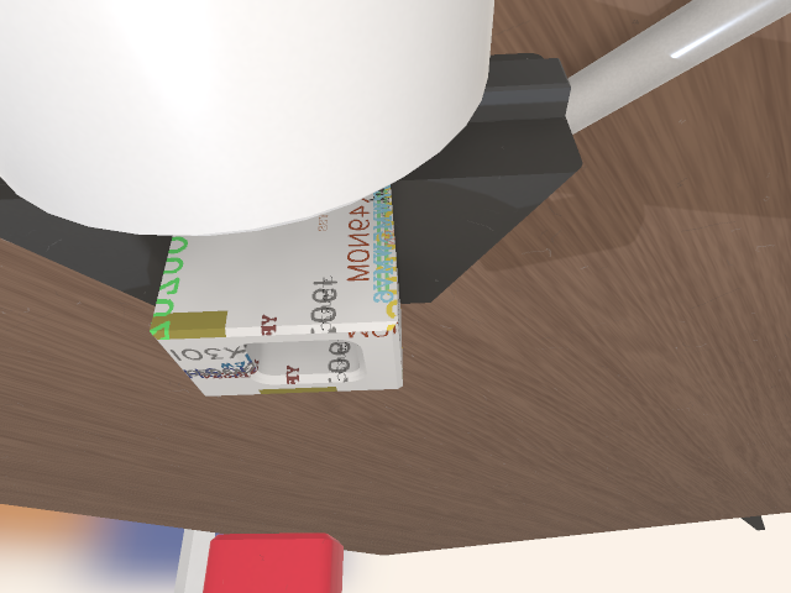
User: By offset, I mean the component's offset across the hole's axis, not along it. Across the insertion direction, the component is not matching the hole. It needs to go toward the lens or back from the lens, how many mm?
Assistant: Toward the lens, 2 mm.
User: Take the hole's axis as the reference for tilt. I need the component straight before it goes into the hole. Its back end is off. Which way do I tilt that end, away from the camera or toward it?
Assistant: Toward the camera.
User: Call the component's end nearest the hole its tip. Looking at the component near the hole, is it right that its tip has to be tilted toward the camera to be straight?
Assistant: No
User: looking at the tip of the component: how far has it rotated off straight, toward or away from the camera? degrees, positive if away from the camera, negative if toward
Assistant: -3.0°
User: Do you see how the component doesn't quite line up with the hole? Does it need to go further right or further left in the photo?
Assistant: It needs to go further right.
